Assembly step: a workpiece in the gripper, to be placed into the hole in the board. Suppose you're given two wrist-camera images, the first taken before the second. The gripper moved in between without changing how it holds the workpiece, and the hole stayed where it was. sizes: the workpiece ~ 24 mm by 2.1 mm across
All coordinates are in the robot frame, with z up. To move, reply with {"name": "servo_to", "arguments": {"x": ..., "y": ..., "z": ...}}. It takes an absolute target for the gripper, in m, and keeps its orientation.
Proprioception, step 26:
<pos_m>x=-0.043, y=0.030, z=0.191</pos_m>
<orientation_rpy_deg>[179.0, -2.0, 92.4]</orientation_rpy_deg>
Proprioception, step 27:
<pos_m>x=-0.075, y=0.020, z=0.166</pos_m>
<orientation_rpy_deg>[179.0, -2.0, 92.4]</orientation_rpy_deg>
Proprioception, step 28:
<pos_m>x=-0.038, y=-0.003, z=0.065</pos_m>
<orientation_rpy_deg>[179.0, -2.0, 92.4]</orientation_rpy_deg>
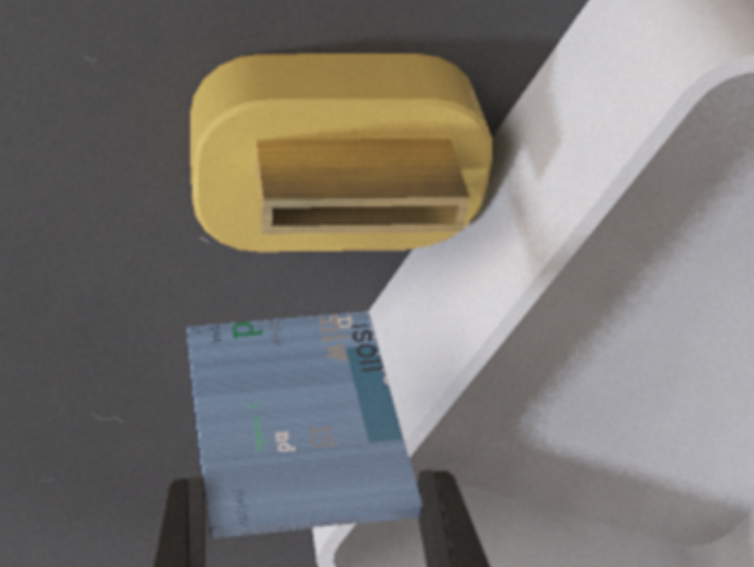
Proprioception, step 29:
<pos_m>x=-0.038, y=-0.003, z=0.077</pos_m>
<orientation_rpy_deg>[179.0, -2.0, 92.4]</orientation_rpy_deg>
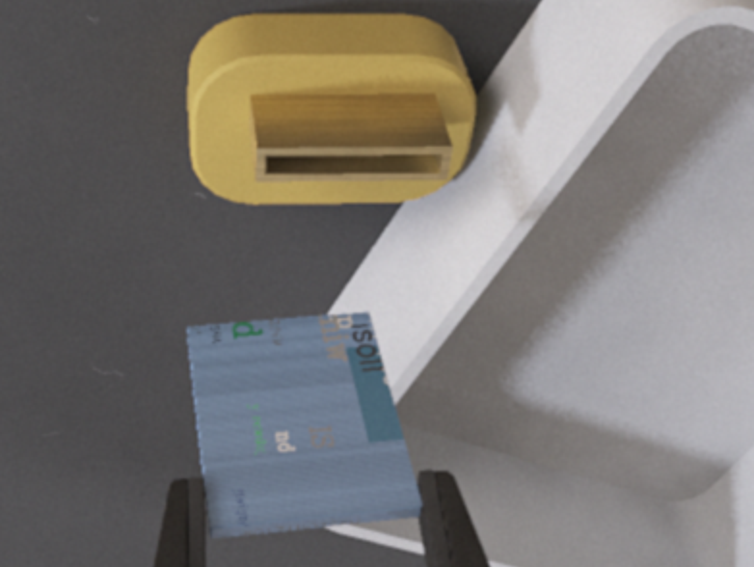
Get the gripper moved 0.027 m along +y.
{"name": "servo_to", "arguments": {"x": -0.038, "y": 0.024, "z": 0.077}}
